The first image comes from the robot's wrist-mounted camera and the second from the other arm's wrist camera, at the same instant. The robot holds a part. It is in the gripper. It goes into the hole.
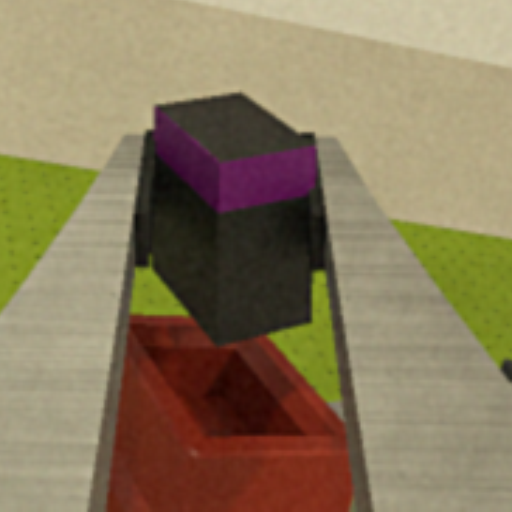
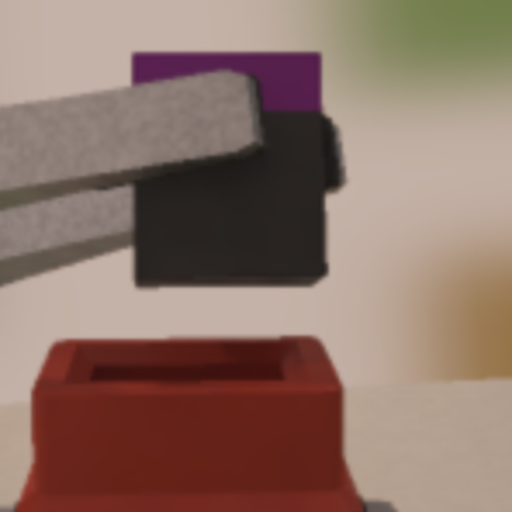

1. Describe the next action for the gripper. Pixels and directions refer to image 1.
Swing the part's back end 12 degrees to the right and 8 degrees away from the viewer, pivoting on its leading end. Shift the part 1.9 mm to the right and 3.3 mm toward the viewer. Then guide it straight in.
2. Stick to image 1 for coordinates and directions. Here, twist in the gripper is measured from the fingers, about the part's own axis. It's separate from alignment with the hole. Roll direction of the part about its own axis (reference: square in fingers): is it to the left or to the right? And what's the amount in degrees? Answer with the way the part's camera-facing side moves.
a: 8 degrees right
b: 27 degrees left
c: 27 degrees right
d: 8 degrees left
c
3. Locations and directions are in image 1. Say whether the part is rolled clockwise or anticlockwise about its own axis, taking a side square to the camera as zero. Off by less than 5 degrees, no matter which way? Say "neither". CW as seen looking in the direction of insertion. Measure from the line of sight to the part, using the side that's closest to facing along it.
Anticlockwise
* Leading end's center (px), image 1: (228, 296)
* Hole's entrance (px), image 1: (226, 376)
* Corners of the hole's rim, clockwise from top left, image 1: (145, 331), (238, 334), (314, 425), (211, 426)
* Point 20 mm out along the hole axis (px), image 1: (269, 202)
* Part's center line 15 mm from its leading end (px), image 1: (230, 170)
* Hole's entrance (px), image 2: (186, 360)
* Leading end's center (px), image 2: (227, 282)
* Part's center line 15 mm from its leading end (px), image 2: (224, 122)
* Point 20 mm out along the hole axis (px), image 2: (183, 145)
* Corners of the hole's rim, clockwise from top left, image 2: (93, 347), (279, 345), (289, 375), (84, 378)
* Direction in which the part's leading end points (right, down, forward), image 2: [0.01, 0.98, -0.20]
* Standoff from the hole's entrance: 7.3 mm
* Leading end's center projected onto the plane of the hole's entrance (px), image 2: (228, 360)
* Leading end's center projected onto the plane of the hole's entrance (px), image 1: (213, 357)
